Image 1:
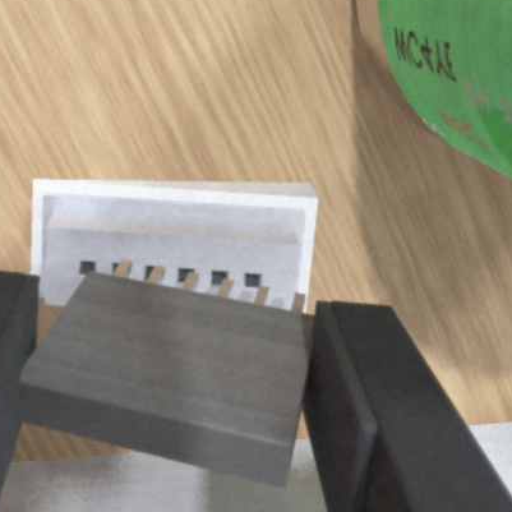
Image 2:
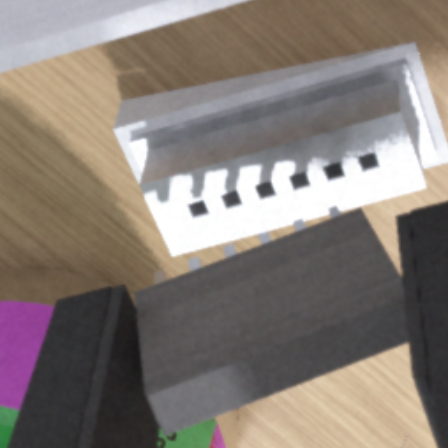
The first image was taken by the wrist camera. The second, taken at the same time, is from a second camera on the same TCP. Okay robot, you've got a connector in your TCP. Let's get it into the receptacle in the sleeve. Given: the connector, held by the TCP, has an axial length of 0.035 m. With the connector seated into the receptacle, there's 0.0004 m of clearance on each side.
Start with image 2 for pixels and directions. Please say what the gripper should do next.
Tilt the connector's tail end 9° left and 12° away from the camera, pivoting on its leading end. Move the connector 5 mm right and 5 mm toward the camera. Then guide it straight in.
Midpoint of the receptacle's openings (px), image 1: (169,275)
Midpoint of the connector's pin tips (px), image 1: (211,280)
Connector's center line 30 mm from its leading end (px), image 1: (157,405)
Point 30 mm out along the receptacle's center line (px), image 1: (166,368)
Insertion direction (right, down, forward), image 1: [0.09, -0.24, 0.97]
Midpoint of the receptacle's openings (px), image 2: (282,186)
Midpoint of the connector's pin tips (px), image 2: (247,243)
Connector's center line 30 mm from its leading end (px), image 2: (280,344)
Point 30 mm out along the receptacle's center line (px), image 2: (278,319)
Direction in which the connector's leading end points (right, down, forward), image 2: [-0.18, -0.32, 0.93]
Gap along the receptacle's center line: 8 mm
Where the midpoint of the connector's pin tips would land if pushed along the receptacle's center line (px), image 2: (249,212)
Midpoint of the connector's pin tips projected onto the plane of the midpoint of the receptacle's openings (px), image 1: (209,261)
